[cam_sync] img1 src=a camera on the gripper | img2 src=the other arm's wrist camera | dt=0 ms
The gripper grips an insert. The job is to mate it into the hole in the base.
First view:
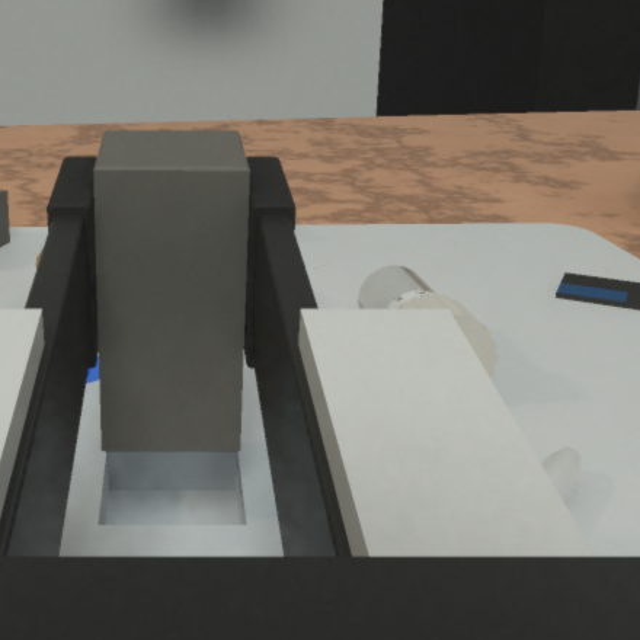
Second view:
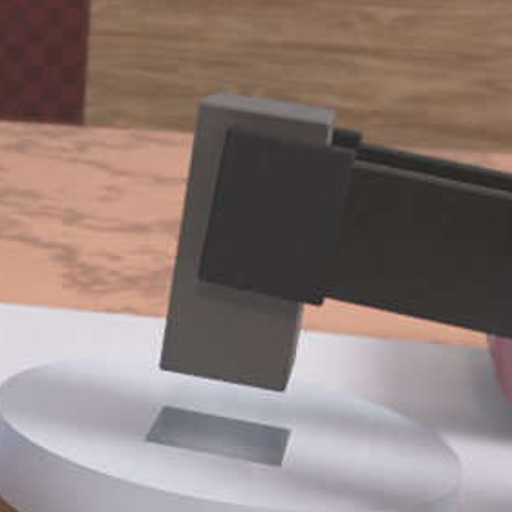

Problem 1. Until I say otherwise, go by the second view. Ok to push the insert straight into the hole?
Yes. It's lined up and straight, so guide it straight in.
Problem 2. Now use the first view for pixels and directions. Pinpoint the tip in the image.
(170, 416)
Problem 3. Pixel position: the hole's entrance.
(172, 480)
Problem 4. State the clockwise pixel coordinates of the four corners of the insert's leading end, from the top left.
(112, 385), (229, 386), (236, 451), (104, 451)
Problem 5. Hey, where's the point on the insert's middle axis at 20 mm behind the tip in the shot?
(171, 304)
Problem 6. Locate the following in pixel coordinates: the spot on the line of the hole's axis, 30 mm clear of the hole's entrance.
(172, 318)
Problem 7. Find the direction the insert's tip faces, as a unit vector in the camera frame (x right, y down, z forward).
[0.00, 0.94, 0.35]
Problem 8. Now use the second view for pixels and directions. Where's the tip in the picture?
(228, 367)
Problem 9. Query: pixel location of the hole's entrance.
(219, 435)
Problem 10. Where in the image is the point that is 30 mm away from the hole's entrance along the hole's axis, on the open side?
(246, 265)
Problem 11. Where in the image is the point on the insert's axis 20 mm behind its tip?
(246, 253)
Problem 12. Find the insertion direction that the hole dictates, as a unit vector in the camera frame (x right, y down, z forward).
[-0.15, 0.98, 0.16]
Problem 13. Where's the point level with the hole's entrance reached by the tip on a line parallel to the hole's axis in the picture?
(217, 435)
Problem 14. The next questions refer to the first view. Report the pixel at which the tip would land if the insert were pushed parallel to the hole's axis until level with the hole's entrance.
(170, 479)
